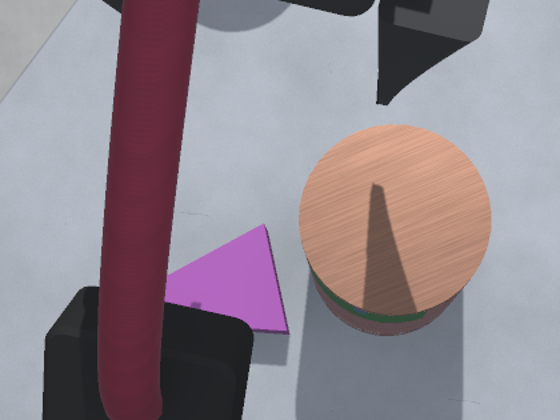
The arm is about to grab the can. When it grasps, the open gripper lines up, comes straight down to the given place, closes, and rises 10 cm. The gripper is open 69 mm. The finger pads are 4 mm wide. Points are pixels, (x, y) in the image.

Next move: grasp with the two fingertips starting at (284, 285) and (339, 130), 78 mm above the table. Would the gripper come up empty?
Yes
